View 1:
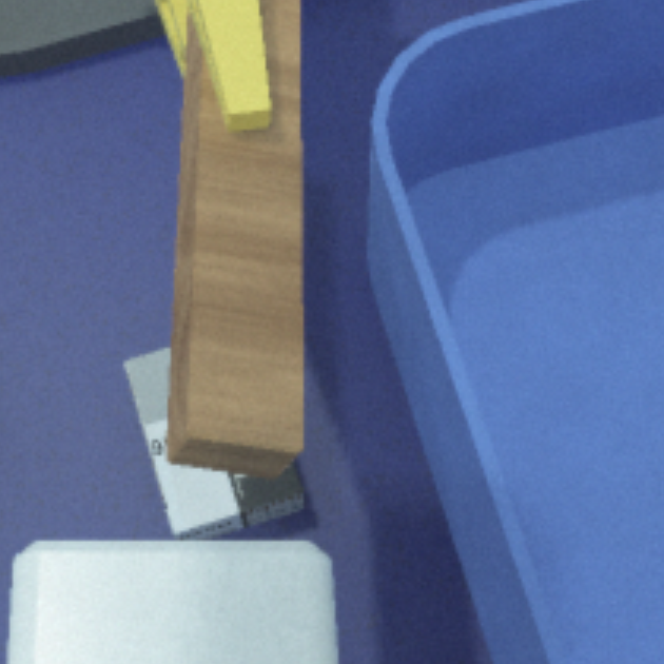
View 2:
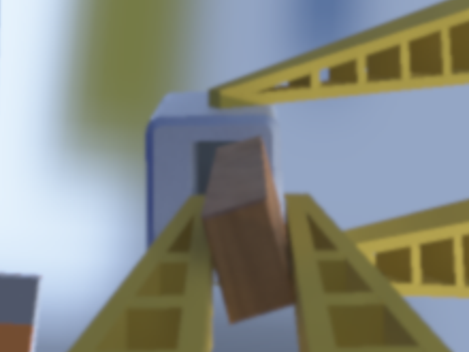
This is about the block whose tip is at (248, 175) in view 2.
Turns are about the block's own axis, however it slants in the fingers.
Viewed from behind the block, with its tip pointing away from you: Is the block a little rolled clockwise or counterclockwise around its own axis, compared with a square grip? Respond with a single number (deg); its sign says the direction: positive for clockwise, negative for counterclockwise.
-15

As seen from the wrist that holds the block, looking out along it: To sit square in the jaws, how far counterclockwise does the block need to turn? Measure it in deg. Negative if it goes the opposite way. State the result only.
-15
